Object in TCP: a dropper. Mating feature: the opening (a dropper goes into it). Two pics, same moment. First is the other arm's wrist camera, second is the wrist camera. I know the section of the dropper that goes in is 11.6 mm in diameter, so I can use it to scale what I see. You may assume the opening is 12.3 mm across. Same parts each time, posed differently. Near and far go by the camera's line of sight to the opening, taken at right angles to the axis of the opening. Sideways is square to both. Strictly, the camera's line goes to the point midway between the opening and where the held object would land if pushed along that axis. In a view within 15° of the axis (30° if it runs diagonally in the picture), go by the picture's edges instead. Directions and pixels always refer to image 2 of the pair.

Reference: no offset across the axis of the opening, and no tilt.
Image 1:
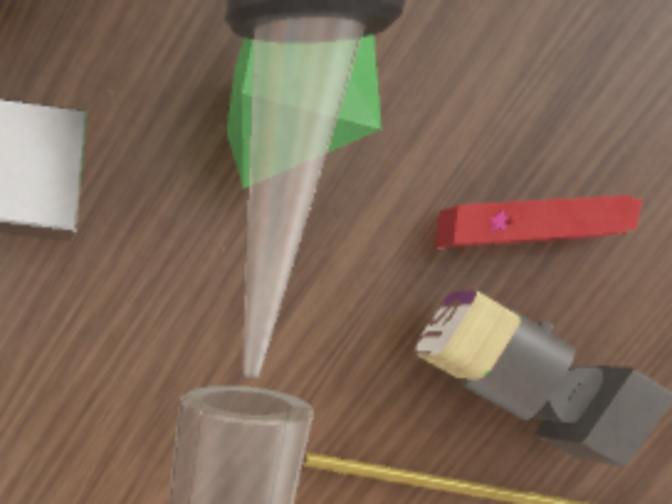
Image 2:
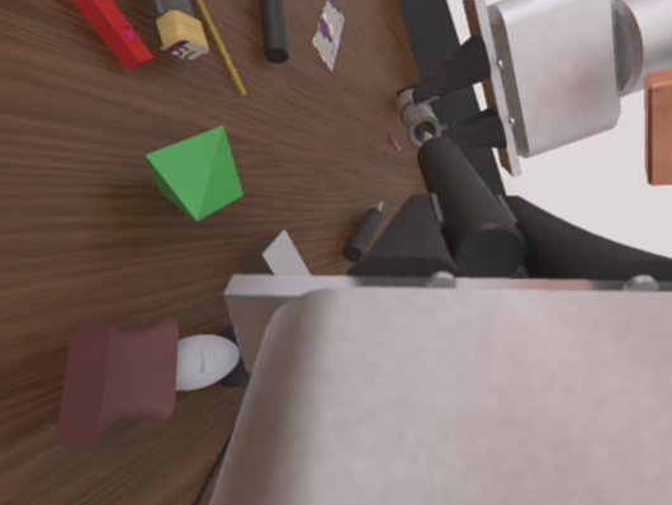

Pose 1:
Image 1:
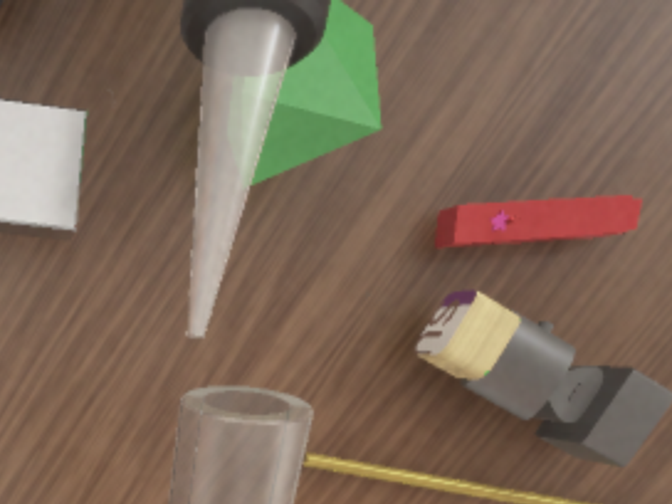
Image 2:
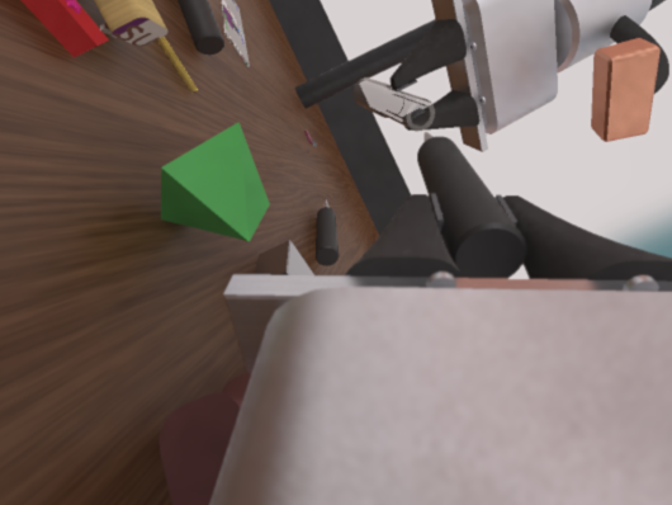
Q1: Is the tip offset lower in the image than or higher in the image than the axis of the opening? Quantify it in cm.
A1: 0.78 cm lower
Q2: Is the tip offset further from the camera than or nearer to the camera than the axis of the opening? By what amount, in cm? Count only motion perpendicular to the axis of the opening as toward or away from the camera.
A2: 0.32 cm further
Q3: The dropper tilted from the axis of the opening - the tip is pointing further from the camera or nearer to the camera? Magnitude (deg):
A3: 20 degrees further

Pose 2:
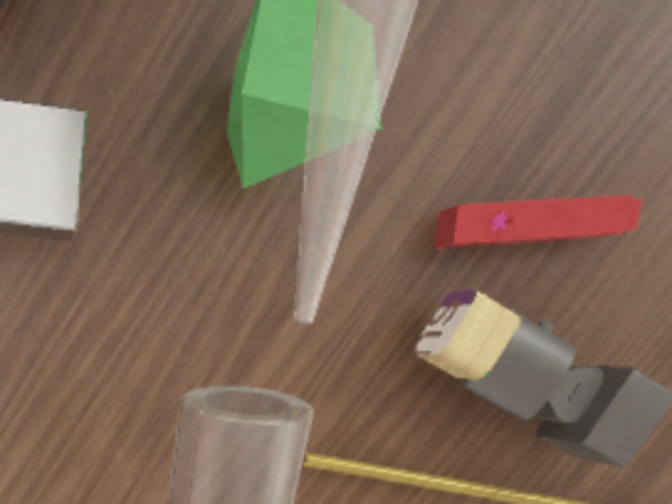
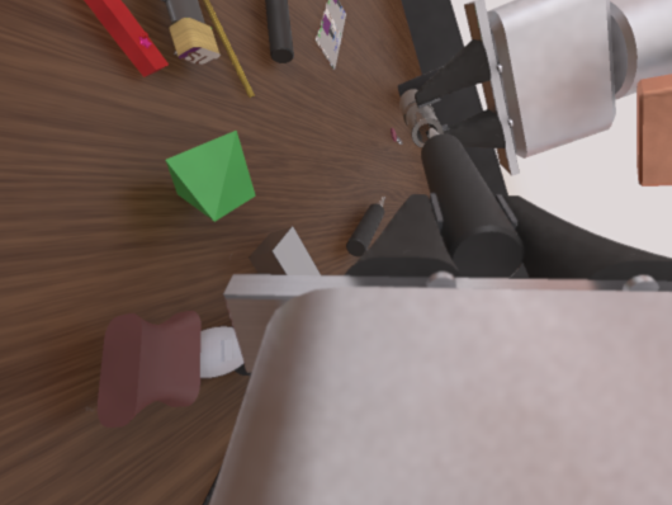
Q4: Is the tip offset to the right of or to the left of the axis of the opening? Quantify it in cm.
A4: 0.31 cm right
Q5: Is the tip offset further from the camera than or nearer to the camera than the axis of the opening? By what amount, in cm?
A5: 0.46 cm nearer
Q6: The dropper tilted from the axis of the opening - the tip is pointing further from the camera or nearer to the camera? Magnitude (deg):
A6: 1 degree further

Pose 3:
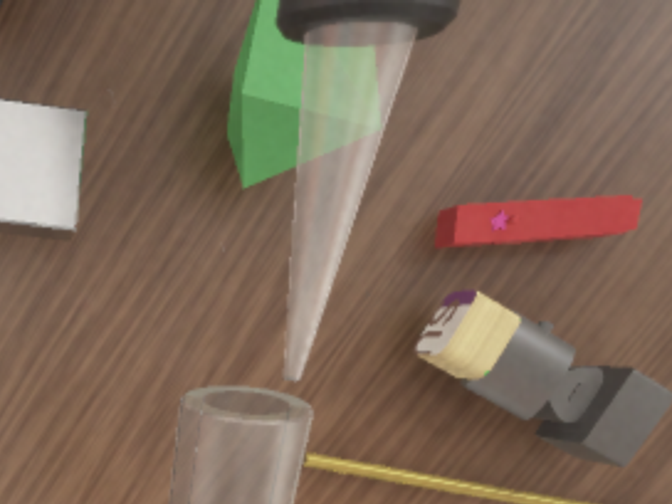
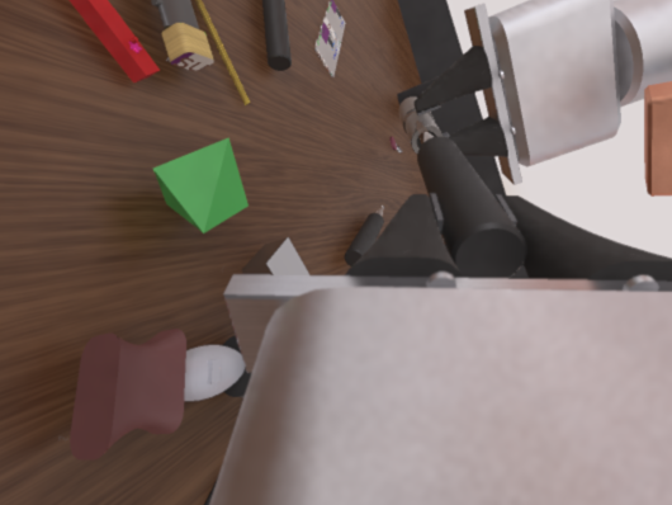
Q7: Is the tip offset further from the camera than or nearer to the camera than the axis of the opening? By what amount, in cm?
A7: 0.55 cm nearer
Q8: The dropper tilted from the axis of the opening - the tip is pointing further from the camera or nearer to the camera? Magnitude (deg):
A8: 0 degrees
